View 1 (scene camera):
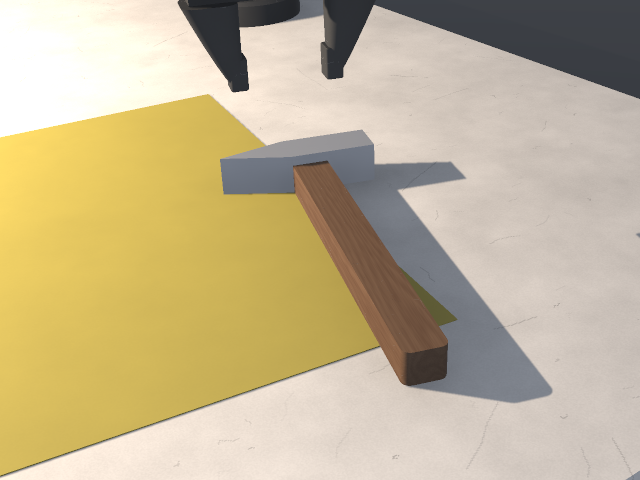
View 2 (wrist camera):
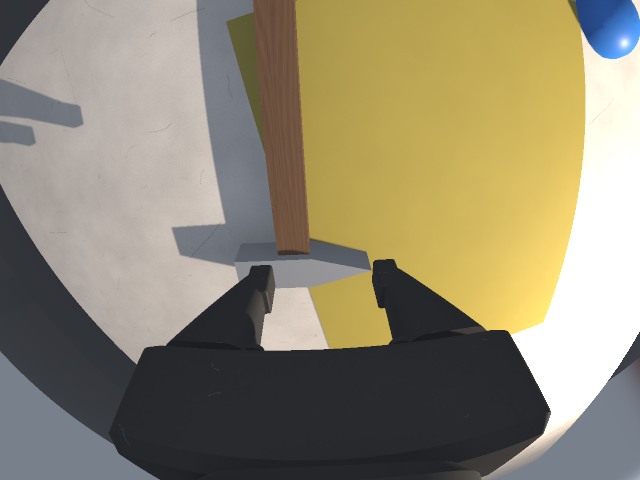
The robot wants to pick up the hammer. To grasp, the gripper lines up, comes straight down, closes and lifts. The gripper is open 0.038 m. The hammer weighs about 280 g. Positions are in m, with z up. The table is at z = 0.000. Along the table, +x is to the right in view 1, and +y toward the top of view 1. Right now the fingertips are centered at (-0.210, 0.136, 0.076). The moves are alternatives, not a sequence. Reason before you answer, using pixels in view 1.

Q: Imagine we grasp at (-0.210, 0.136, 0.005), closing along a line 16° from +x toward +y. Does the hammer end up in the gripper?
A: Open fingertips: (258, 216) and (328, 205)
Their height above the table: 0.005 m
Way in: a finger hits the hammer at (333, 190).
Answer: No

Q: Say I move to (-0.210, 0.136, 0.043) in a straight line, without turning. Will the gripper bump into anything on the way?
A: Path of the gripper's tip: (286, 81) to (289, 144)
Height above the table: 0.076 m to 0.043 m
Nothing is in the way.
Answer: No

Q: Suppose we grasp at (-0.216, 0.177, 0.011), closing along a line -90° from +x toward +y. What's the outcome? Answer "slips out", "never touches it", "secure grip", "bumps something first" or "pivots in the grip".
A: Open fingertips: (284, 152) and (283, 182)
Their height above the table: 0.011 m
Way in: clear.
The fingers overlap it by 0.011 m from their tips.
Width at the pads: 0.022 m
Once gripped, the pads press on it about 10° from head-on.
Weight: about 280 g
Center of mass: (315, 172), 0.020 m horizontally from the middle of where it's gripped
The pads can hold that.
Answer: secure grip

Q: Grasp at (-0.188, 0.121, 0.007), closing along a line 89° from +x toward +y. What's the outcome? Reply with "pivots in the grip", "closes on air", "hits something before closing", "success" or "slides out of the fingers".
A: Open fingertips: (336, 239) and (336, 203)
Their height above the table: 0.007 m
Way in: a finger hits the hammer at (331, 231).
Answer: hits something before closing

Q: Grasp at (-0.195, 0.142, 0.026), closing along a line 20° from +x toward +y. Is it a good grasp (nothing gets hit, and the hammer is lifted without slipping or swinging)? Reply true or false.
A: Open fingertips: (285, 176) and (354, 162)
Their height above the table: 0.026 m
Way in: clear.
Between the pads: nothing. They close 0.009 m short of it.
Answer: false
